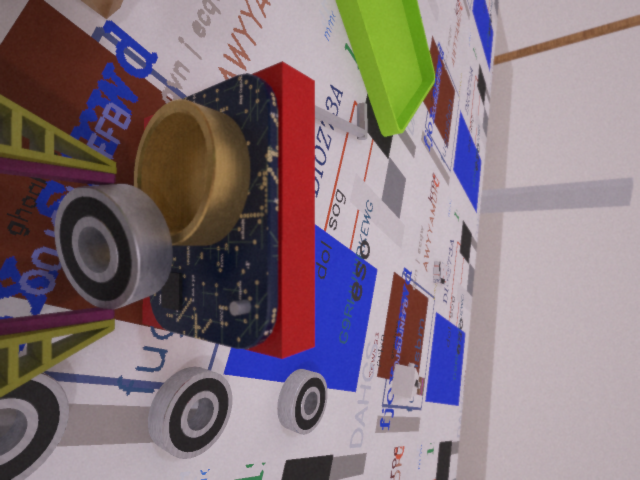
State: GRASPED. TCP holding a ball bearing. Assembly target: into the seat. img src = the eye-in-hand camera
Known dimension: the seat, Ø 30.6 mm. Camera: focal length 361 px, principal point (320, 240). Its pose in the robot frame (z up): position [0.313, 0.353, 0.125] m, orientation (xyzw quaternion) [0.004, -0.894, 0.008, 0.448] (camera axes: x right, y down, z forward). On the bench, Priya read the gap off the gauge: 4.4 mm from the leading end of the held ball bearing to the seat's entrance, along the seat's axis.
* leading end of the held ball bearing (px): (129, 242)
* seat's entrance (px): (168, 172)
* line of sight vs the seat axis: 60°
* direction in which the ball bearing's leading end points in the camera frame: [0.41, -0.19, 0.89]
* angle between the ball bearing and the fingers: 18°
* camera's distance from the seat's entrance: 10.0 cm
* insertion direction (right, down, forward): [0.60, 0.01, 0.80]
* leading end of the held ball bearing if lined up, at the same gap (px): (151, 169)
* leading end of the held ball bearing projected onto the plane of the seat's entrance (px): (146, 242)
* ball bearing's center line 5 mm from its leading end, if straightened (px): (108, 241)

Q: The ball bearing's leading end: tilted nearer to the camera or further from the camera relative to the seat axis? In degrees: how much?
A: further, 13°

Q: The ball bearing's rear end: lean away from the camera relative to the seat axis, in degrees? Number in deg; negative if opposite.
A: -13

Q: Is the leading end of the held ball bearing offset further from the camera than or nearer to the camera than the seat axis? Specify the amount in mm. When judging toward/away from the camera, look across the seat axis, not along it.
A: further, 8.9 mm

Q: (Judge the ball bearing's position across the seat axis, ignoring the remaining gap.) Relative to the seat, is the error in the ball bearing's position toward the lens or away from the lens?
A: Away from the lens

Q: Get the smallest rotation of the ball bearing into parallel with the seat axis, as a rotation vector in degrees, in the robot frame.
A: [0, 12, -12]

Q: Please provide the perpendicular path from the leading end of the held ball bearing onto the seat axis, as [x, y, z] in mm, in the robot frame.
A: [0.0, -17.4, 10.8]

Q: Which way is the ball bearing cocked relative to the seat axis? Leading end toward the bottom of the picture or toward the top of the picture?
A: up

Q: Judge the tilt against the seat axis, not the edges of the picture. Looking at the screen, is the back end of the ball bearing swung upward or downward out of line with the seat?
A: downward

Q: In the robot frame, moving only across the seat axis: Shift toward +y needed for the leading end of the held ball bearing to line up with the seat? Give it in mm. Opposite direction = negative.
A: -17.4
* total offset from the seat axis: 20.5 mm
